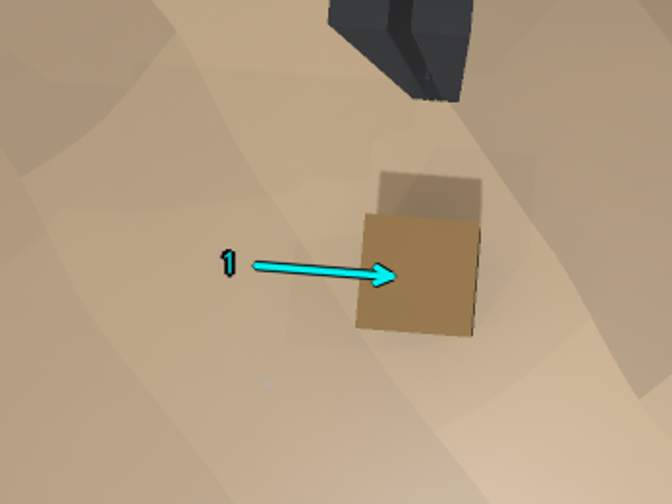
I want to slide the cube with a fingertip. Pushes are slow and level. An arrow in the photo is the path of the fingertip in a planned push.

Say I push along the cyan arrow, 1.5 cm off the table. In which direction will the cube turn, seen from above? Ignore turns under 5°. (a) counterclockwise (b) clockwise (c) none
c
